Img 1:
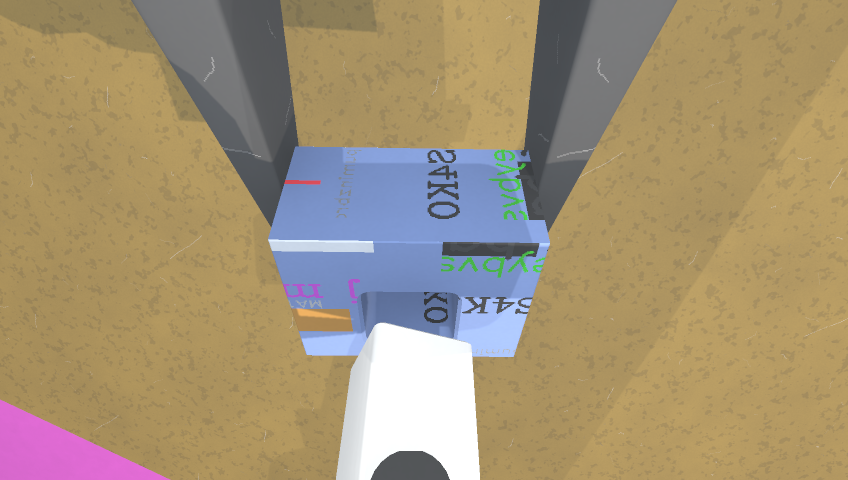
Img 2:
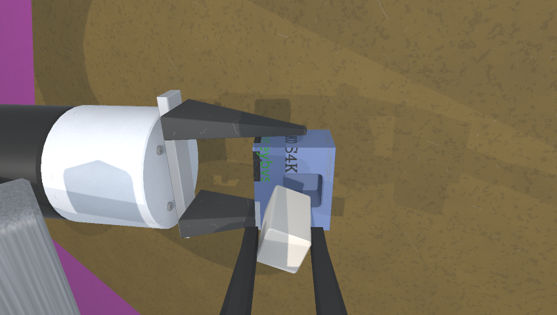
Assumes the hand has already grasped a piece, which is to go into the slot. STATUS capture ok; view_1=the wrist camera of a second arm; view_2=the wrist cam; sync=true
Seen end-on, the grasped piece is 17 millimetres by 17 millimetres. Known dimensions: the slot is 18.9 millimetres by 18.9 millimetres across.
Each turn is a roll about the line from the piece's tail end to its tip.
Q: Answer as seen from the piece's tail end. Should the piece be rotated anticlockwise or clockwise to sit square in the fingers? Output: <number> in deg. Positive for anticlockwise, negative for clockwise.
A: 20.1

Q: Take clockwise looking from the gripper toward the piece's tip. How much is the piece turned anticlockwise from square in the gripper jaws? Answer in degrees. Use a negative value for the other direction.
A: -20.1

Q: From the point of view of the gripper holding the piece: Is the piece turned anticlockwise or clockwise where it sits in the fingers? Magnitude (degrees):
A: Clockwise, 20.1 degrees

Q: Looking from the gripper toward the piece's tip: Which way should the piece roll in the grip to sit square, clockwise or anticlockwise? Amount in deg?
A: Anticlockwise, 20.1 degrees
